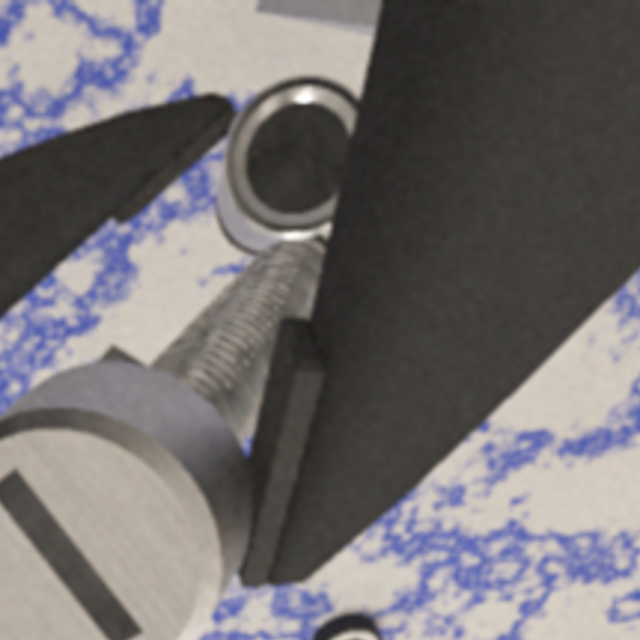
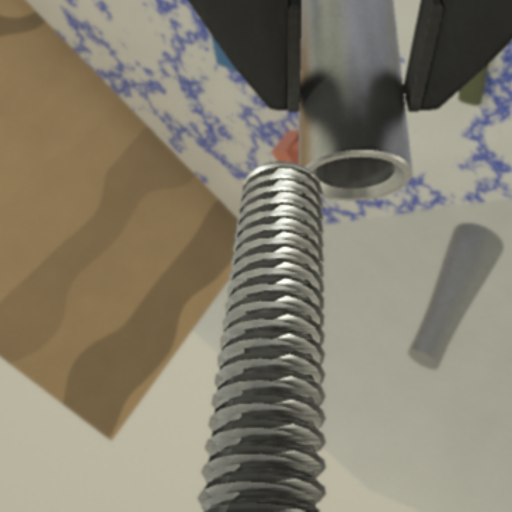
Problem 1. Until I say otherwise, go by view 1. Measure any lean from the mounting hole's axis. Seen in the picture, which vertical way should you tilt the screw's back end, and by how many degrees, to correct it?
Up, 15°
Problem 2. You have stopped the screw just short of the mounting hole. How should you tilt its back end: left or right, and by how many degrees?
Right, 14°
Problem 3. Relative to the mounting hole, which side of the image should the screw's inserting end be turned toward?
Left
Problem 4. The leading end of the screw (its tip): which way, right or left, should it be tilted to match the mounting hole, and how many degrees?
Left, 14°
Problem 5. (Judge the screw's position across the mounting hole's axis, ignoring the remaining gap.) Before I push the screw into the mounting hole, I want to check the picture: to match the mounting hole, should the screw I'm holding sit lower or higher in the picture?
higher
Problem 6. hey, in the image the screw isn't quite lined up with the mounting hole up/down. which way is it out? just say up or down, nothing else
down
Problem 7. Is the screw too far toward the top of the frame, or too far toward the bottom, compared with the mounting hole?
Too far toward the bottom
